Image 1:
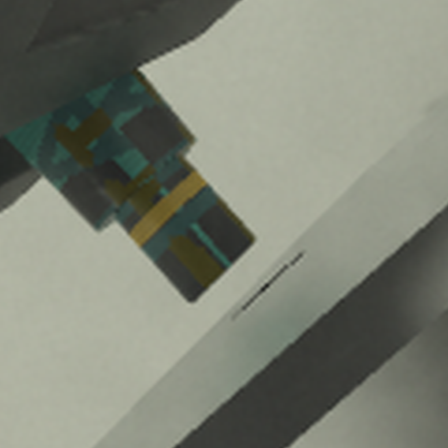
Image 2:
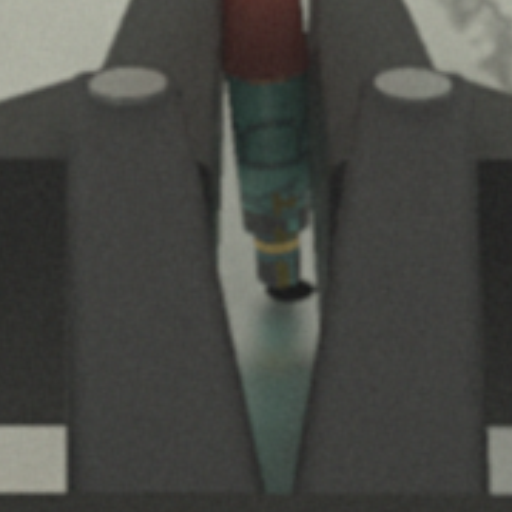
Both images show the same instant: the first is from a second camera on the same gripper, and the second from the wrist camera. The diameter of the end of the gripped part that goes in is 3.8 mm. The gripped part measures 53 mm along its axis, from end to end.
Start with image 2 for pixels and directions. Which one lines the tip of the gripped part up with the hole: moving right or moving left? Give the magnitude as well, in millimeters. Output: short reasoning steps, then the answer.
Tip at [279, 276], hole at [290, 289]
Gap along the axis ≈ 1.6 mm
Pushed straight in, it lands at [279, 293]
Its miss has a component of 10.5 px left
Scale that way ≈ 12.21 px/mm
Offset = 10.5 / 12.21 = 0.9 mm
Final answer: 0.9 mm right

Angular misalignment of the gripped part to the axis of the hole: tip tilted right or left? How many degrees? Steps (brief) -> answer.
Tip at [279, 276]
20 mm back along its center line: [265, 47]
If it were straight, that would be at [274, 46]
The difference has a component of 9.6 px left
At about 12.76 px/mm, that's 9.6 / 12.76 = 0.8 mm
Its rear end leans asin(0.8 / 20) = 2° that way, so its tip points right
Final answer: 2 degrees right
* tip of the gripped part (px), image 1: [224, 272]
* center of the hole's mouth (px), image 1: [268, 284]
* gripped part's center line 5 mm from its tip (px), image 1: [144, 182]
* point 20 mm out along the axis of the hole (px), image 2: [285, 62]
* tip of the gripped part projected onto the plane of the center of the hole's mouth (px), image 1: [249, 302]
